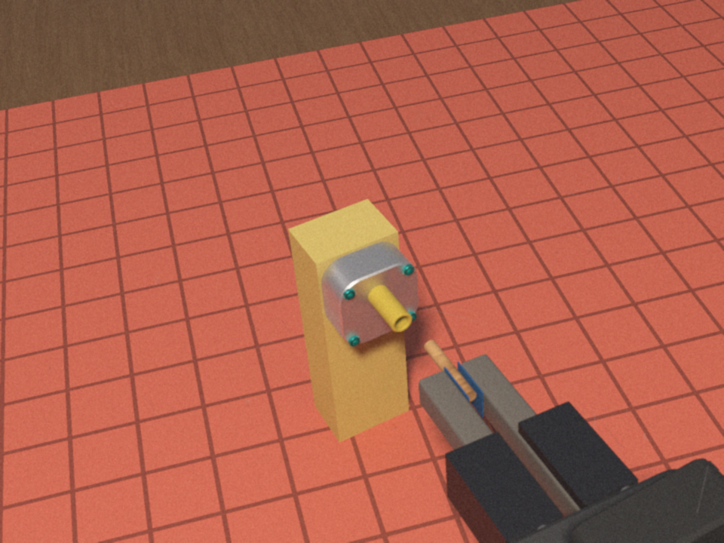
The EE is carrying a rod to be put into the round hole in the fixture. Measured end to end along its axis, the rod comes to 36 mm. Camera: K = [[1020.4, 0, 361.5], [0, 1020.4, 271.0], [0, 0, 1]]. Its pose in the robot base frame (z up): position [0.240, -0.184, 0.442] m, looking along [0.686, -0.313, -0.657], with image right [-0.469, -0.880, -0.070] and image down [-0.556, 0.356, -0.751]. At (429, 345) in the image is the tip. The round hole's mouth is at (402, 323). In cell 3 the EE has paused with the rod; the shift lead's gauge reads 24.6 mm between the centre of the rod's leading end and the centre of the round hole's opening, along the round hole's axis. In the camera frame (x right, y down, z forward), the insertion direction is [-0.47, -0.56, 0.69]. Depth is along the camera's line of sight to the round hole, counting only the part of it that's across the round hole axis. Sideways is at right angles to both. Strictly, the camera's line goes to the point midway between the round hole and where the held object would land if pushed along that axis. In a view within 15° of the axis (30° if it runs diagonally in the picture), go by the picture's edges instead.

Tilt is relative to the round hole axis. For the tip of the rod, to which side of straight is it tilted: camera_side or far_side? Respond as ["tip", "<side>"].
["tip", "far_side"]
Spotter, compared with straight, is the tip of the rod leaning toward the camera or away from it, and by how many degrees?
Away from the camera, 3°
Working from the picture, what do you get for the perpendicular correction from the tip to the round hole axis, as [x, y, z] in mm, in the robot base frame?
[0.0, 0.2, -6.8]
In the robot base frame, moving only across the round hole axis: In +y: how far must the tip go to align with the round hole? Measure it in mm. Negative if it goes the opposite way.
0.2
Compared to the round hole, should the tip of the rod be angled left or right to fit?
Left.
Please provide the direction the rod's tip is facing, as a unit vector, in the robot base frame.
[1.00, -0.05, -0.04]
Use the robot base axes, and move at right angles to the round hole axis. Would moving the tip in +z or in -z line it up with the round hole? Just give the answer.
-z
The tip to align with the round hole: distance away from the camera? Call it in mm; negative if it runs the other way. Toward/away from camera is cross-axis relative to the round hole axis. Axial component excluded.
6.0
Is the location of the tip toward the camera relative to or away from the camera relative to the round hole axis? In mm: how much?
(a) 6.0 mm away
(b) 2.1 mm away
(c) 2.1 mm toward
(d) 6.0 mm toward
d
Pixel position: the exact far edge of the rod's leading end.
(432, 348)
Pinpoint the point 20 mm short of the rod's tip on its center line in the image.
(451, 373)
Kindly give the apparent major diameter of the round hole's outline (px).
15 px
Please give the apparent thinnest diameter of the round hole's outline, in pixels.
10 px
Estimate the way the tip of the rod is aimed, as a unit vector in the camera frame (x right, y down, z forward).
[-0.42, -0.54, 0.73]
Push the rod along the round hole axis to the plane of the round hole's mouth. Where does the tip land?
(401, 312)
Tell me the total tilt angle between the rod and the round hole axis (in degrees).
4°
